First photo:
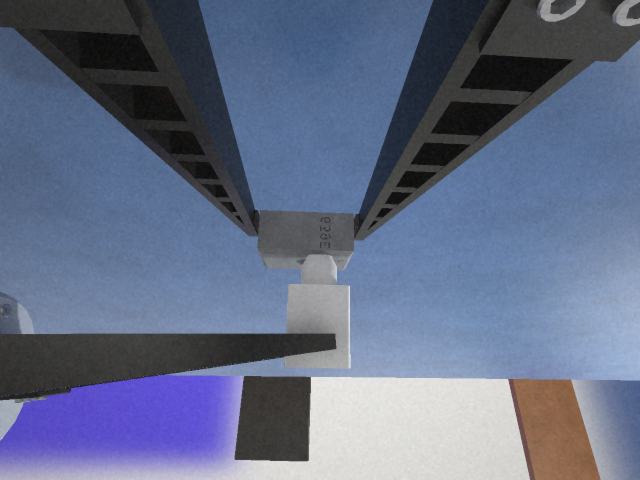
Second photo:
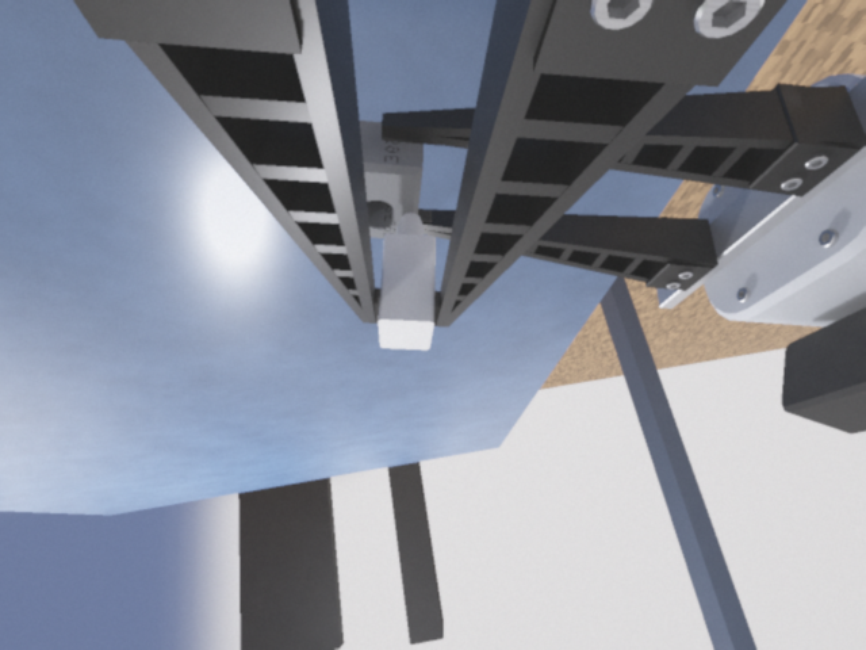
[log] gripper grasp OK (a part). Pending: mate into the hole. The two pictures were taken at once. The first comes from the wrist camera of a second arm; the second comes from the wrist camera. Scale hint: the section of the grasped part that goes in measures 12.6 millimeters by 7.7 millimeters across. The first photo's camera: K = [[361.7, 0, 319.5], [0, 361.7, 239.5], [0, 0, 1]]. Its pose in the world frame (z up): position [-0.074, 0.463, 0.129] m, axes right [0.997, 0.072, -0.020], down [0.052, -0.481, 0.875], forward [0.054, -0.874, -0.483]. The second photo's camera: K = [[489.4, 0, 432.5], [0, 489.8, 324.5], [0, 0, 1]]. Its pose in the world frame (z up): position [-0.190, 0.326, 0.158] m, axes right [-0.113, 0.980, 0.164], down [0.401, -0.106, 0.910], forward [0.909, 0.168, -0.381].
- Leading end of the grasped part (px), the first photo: [319, 256]
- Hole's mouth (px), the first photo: [313, 262]
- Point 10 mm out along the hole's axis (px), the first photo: [313, 288]
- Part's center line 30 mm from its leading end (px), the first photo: [317, 344]
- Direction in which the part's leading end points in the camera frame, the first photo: [0.02, -0.95, 0.31]
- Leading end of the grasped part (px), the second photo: [410, 221]
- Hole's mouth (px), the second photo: [378, 215]
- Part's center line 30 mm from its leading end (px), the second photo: [406, 311]
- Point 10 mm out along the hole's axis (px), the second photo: [375, 244]
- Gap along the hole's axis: 0 mm
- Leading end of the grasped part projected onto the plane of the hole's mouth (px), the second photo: [410, 221]
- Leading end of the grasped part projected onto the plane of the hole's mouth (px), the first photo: [319, 256]
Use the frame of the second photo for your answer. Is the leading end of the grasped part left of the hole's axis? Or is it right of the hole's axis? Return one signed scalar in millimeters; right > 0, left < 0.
10
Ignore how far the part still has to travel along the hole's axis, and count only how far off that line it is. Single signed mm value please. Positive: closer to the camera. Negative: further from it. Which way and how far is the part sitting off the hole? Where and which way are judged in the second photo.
-2
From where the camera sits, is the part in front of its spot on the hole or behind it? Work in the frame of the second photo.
behind
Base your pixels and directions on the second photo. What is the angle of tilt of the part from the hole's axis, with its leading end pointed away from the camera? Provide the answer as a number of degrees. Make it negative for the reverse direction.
0.0
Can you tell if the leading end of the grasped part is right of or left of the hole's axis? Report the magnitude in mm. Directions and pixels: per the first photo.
Right, 2 mm
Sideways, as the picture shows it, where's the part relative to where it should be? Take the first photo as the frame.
Too far right
